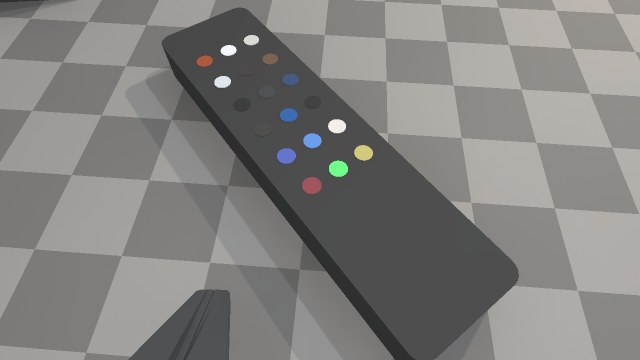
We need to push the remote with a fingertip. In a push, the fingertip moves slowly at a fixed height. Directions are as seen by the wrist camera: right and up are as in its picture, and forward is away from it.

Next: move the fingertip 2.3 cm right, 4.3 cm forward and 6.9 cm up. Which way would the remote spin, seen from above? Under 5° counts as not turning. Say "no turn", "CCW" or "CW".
CW
